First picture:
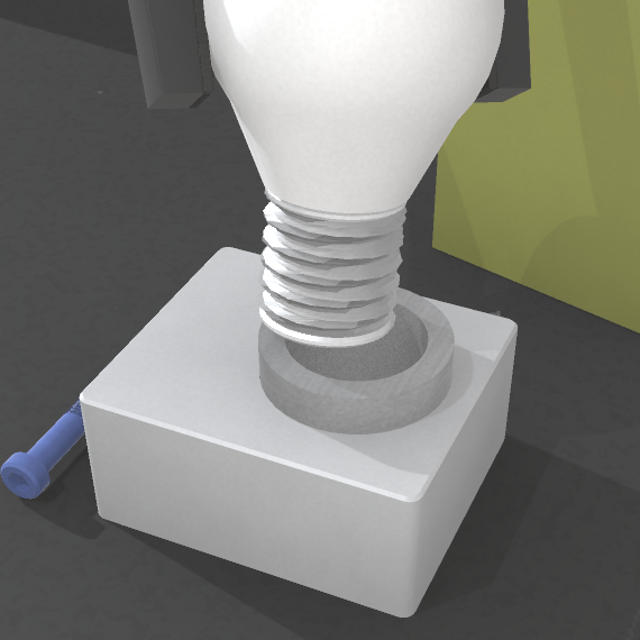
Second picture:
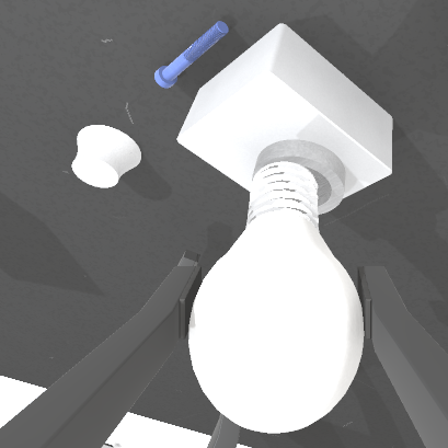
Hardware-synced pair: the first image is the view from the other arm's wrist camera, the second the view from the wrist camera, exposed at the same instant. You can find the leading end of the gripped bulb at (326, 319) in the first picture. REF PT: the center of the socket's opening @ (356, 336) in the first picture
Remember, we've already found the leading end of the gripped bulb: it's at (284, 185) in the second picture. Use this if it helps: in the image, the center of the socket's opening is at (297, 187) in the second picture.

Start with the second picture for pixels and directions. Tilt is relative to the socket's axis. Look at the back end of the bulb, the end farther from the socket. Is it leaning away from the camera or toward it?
Toward it
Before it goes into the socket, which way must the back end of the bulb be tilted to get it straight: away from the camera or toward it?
The back end must be tilted 9° away from the camera.
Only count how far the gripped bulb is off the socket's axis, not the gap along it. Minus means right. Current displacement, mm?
5.1 mm
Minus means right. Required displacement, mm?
-5.1 mm
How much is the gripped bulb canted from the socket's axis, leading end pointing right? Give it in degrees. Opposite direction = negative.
-6
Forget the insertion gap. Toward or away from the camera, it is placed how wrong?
Too much toward the camera
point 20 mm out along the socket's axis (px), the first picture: (358, 245)
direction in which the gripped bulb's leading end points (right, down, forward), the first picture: [-0.10, 0.87, 0.49]
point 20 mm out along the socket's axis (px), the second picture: (289, 232)
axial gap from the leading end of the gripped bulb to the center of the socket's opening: 2.4 mm
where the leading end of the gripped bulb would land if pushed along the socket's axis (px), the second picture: (285, 180)
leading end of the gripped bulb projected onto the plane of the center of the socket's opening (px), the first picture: (326, 329)
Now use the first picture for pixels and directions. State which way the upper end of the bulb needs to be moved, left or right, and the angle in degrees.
Left, 4 degrees
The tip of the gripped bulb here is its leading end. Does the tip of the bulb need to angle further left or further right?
Further right
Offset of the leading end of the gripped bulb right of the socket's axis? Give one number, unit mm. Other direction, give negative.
-5.7
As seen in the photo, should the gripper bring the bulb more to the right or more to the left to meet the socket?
It should bring it more to the right.
